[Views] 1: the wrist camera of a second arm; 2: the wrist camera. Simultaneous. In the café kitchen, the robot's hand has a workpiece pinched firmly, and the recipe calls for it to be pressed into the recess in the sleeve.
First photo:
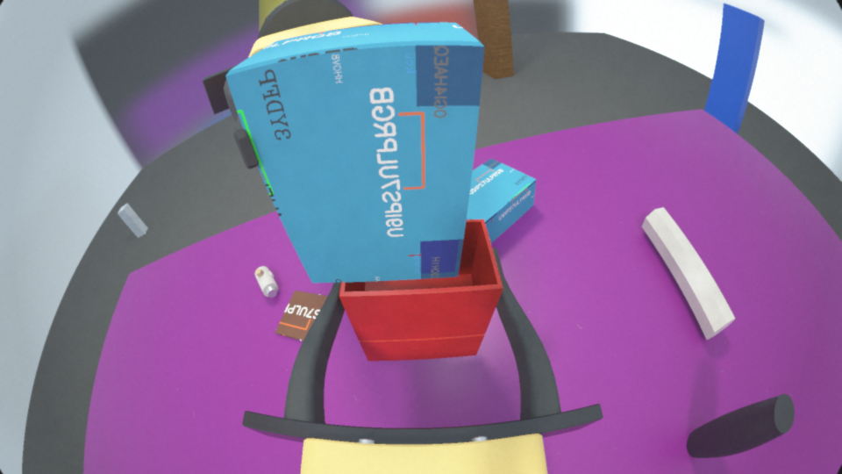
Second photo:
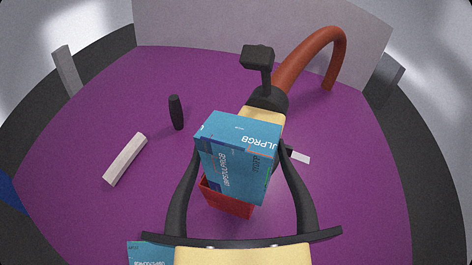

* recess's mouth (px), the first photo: [419, 253]
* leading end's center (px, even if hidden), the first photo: [384, 248]
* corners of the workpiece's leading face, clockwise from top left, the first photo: [326, 225], [446, 218], [455, 276], [315, 282]
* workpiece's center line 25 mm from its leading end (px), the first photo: [377, 206]
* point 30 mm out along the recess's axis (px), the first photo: [418, 199]
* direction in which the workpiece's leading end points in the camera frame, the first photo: [0.02, 0.66, 0.75]
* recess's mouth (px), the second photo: [229, 180]
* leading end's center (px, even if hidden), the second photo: [240, 185]
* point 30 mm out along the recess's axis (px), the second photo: [227, 166]
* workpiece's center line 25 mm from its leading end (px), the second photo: [240, 174]
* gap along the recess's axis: 1 mm
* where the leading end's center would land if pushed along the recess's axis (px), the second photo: [240, 186]
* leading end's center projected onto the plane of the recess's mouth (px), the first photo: [384, 250]

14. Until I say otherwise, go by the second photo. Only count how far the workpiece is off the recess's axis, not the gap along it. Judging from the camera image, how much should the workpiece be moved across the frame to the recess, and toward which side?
12 mm toward the left

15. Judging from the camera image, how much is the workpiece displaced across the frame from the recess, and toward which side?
12 mm toward the right

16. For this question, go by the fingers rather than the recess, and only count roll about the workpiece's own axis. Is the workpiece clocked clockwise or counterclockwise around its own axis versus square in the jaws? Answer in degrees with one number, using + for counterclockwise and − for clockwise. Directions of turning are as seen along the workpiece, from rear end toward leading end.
-22

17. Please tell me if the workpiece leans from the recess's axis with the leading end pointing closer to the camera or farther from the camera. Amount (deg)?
1° closer

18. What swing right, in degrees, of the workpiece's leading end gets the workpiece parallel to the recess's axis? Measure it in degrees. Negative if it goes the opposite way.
1

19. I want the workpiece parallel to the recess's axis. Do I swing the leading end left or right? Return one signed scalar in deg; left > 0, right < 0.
-1

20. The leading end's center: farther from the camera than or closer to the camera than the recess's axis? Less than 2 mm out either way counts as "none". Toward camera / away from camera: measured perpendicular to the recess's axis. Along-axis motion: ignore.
closer

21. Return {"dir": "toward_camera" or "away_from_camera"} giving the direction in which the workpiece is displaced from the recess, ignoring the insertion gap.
{"dir": "toward_camera"}

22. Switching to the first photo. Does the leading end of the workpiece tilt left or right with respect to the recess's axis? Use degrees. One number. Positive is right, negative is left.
1
